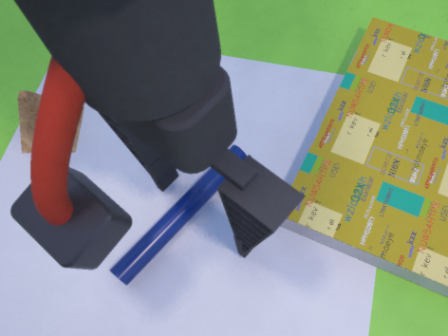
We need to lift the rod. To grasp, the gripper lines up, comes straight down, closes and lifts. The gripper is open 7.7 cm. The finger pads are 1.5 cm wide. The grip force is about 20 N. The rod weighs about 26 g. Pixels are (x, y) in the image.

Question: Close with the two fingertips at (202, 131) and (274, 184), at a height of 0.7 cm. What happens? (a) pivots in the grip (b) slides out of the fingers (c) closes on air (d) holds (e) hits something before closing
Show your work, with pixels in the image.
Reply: Way in: clear.
The fingers overlap it by 1.0 cm from their tips.
Width at the pads: 1.6 cm
Once gripped, the pads press on it head-on.
Weight: about 26 g
Center of mass: (182, 211), 6.2 cm horizontally from the middle of where it's gripped
The pads can hold that.
Answer: d
